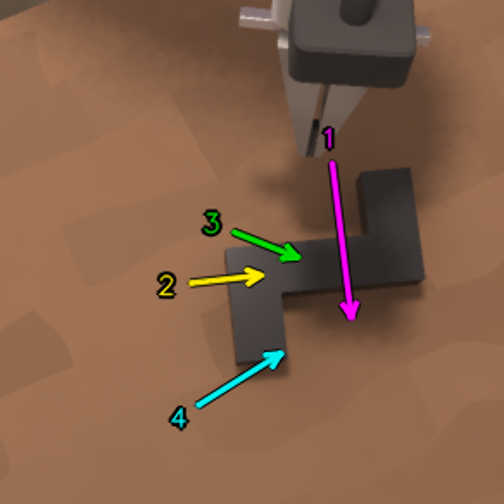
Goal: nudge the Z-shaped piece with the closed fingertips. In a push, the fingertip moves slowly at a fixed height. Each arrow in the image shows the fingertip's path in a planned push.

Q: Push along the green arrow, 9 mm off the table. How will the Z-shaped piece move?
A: It slides, and turns counterclockwise by about 10° (seen from above).
